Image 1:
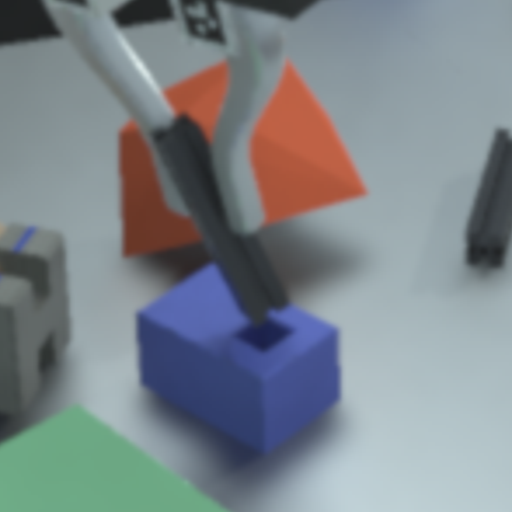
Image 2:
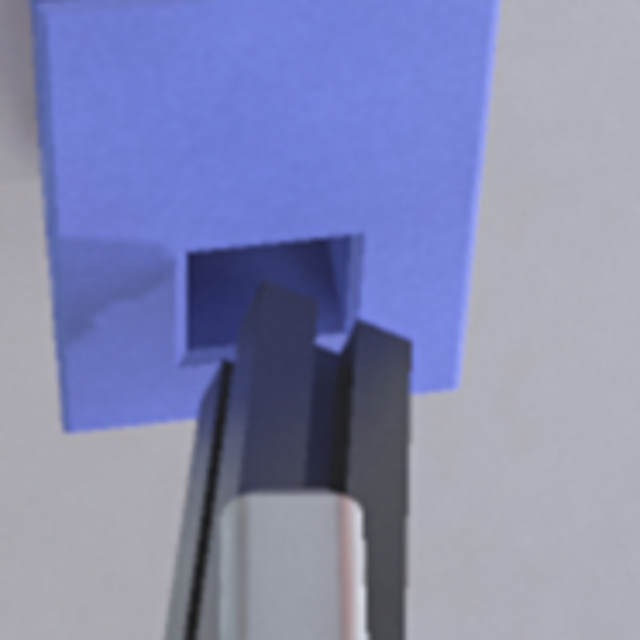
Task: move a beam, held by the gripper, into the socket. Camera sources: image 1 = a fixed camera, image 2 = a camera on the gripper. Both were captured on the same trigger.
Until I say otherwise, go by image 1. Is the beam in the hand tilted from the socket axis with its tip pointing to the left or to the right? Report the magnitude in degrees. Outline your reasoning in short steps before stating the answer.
Tip at [265, 308]
50 mm back along its center line: [175, 133]
If it were straight, that would be at [259, 125]
The difference has a component of 84.2 px to the left
At about 4.45 px/mm, that's 84.2 / 4.45 = 18.9 mm
Its rear end leans asin(18.9 / 50) = 22° that way, so its tip points to the right
Answer: right, 22 deg
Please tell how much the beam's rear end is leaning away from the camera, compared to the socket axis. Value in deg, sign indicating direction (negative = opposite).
+5
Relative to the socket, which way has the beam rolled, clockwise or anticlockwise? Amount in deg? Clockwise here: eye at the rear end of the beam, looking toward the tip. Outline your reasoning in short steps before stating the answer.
Across its tip, its midline runs from [247, 320] to [283, 297]
Matched to the socket, that would run from [252, 322] to [279, 295]
So it's rolled about 23° clockwise
Answer: clockwise, 23 deg
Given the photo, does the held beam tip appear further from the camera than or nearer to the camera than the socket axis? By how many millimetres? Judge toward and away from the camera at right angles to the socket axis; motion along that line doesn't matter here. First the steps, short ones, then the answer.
Image 1: tip at [265, 308], socket at [262, 331]
Image 2: tip at [305, 371], socket at [268, 301]
Let g be the gap along the axis, d the offset away from image 1's camera, and s the offset to the right in image 1
s ≈ 0.9 mm
In image 1 it looks 5.2 mm out along the axis: 0.81 g + 0.59 d = 5.2
In image 2 it looks 4.5 mm out along the axis: 0.81 g - 0.35 d + 0.47 s = 4.5
Solving: g = 5.5 mm, d = 1.2 mm
Answer: further, 1.2 mm
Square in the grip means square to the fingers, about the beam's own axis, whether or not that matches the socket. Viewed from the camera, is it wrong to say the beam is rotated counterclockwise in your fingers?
Yes
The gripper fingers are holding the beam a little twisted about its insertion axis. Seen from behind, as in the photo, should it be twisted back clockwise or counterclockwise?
Counterclockwise
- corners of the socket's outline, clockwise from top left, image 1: [230, 333], [261, 313], [294, 330], [264, 350]
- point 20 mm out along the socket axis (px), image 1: [260, 260]
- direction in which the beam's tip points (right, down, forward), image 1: [0.41, 0.84, 0.36]
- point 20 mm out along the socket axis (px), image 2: [316, 588]
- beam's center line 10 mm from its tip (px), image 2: [295, 475]
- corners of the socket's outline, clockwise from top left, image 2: [186, 258], [353, 240], [347, 342], [187, 360]
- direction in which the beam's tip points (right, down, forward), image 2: [0.05, -0.33, 0.94]
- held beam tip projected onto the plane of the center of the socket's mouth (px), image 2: [292, 297]
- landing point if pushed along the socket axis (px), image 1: [266, 328]
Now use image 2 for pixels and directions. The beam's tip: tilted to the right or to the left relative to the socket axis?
right
